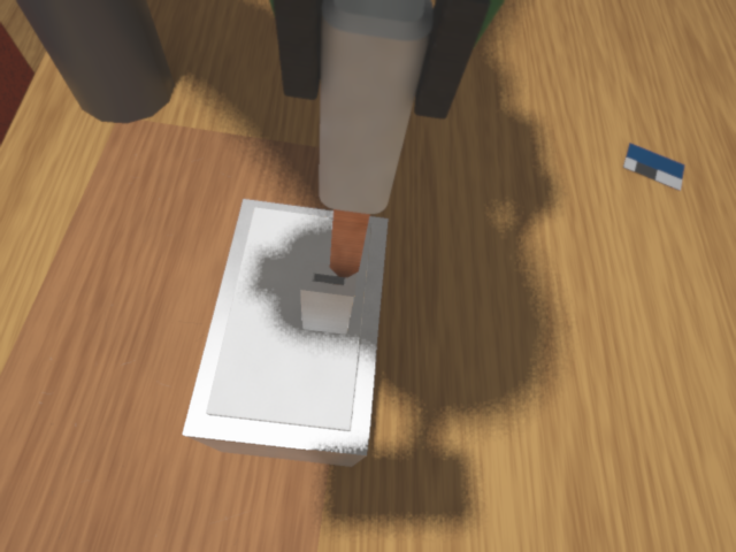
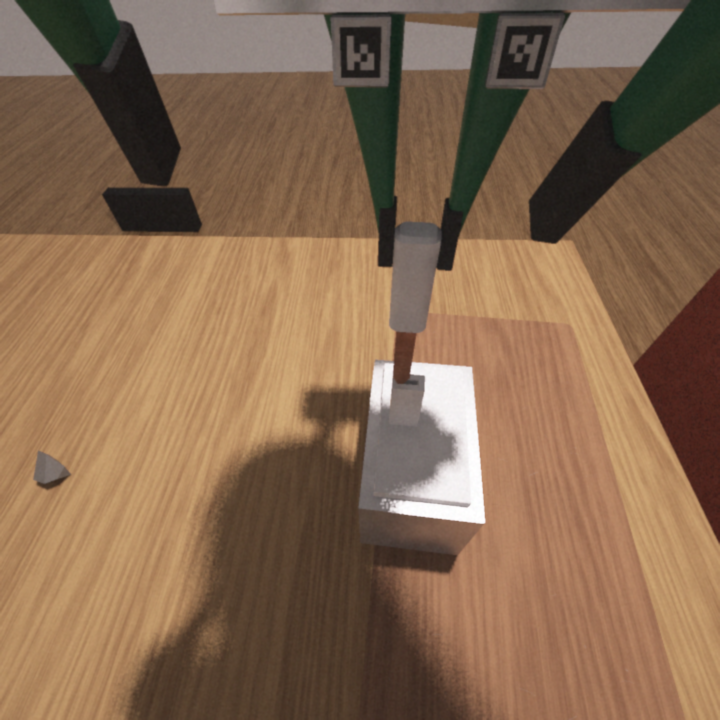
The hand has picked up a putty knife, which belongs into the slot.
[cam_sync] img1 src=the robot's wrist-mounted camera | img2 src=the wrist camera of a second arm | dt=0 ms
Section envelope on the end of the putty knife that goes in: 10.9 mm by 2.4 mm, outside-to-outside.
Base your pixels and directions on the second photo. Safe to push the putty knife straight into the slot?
No. Move the putty knife 5.1 mm right and 2.1 mm away from the camera. Then push it straight in.
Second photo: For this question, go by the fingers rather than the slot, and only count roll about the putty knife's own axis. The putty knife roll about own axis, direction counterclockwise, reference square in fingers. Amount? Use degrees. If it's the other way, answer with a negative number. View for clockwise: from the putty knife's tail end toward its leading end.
0
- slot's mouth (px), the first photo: (329, 278)
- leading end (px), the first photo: (343, 276)
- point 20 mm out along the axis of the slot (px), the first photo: (330, 254)
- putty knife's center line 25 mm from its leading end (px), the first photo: (347, 245)
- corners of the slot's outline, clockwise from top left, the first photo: (314, 272), (345, 276), (344, 284), (313, 280)
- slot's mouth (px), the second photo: (408, 381)
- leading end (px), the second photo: (400, 383)
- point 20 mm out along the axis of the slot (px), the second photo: (411, 362)
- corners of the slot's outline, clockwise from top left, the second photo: (399, 378), (418, 380), (417, 384), (399, 383)
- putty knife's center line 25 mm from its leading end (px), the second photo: (403, 359)
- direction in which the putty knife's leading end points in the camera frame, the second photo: [0.03, 0.62, 0.78]
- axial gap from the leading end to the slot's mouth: 0.2 mm
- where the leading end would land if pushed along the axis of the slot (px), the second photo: (400, 383)
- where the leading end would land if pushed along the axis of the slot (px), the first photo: (343, 276)
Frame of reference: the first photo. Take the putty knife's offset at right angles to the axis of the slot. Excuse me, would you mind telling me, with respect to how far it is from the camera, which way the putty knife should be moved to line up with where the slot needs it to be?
Nearer the camera
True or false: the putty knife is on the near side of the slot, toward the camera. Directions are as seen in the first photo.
False
